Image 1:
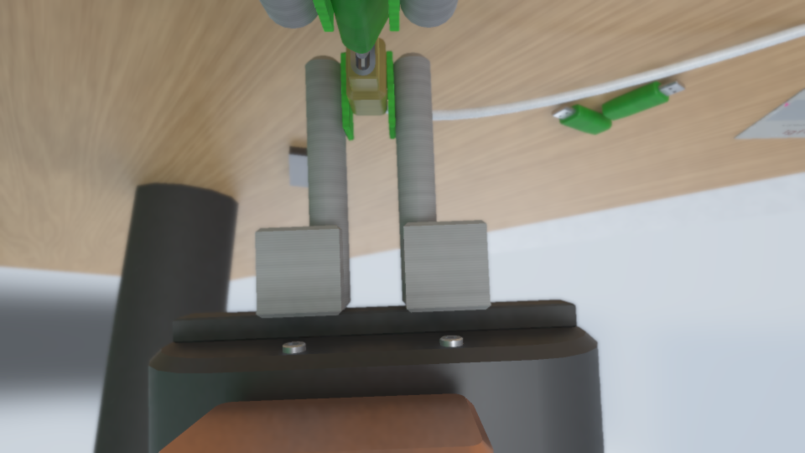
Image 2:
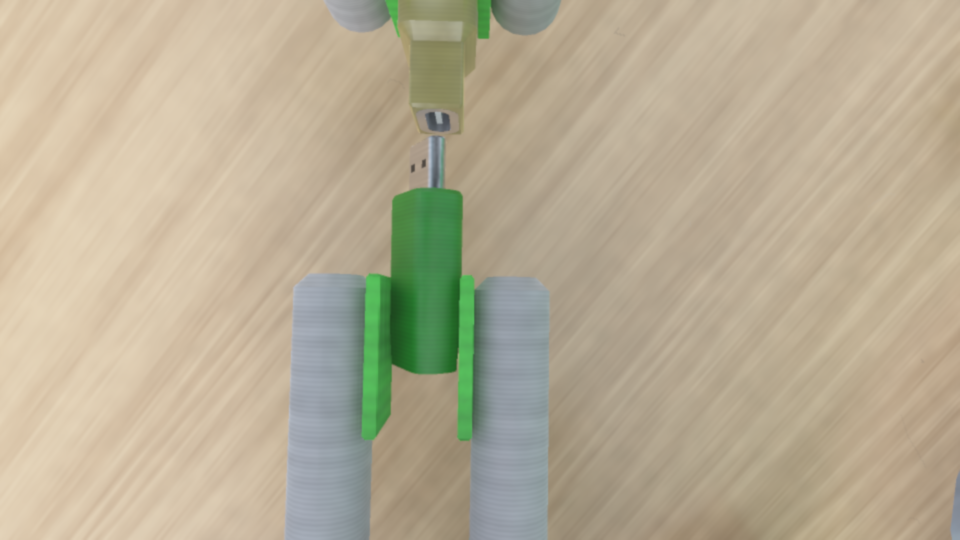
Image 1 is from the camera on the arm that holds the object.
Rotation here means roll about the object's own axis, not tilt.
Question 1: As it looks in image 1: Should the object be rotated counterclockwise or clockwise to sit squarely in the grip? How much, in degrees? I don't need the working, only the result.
28° counterclockwise
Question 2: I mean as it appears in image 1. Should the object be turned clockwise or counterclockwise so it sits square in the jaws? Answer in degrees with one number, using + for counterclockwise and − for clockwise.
28
